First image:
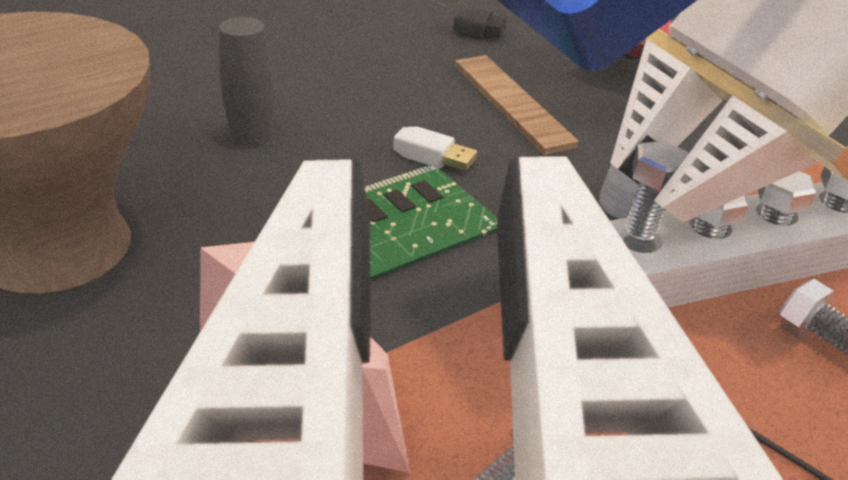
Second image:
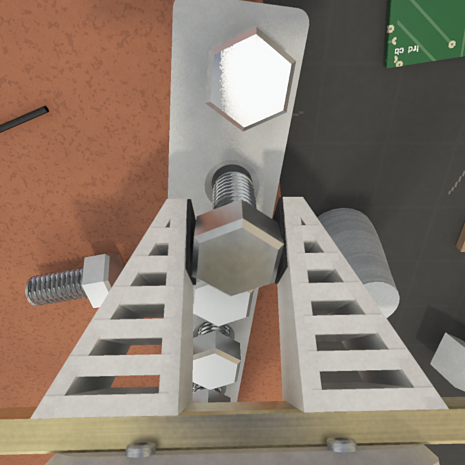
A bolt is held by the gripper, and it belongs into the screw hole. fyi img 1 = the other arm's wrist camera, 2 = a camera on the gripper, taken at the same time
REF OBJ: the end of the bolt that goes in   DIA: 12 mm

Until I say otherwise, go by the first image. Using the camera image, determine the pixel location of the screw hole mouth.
(640, 239)

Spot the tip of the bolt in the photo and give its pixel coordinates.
(640, 231)

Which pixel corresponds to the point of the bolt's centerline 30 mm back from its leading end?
(662, 163)

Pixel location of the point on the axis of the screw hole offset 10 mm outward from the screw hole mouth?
(646, 218)

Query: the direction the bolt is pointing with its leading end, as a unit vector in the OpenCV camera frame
[-0.12, 0.80, 0.59]

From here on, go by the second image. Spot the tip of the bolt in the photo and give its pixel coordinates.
(233, 189)

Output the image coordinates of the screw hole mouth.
(232, 186)

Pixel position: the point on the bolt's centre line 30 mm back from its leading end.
(235, 253)

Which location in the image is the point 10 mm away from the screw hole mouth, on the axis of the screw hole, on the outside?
(232, 200)

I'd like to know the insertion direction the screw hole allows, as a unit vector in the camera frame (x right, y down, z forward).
[-0.02, -0.51, 0.86]

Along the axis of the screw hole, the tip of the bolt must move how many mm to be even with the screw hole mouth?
3.8 mm

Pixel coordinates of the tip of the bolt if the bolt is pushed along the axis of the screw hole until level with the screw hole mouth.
(233, 184)

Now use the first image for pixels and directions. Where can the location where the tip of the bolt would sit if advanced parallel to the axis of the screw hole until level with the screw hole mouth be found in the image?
(638, 239)

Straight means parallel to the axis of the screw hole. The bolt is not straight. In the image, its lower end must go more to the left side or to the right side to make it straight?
right

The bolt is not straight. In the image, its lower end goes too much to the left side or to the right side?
left

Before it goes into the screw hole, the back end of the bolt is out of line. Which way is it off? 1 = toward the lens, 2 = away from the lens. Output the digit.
2

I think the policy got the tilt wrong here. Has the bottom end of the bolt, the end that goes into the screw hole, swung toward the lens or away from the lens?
toward

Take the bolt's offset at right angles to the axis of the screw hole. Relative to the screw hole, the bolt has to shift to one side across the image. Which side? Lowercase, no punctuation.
right

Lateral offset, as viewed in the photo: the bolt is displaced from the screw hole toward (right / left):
Left
